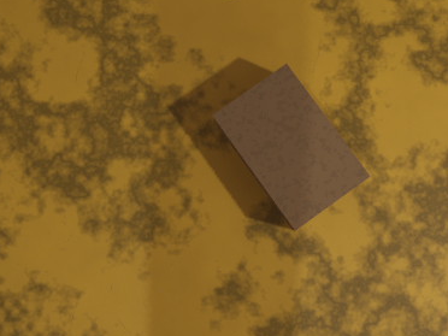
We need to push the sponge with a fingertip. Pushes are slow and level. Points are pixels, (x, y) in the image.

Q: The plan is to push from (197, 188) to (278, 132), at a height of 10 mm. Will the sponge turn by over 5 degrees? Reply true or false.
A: true
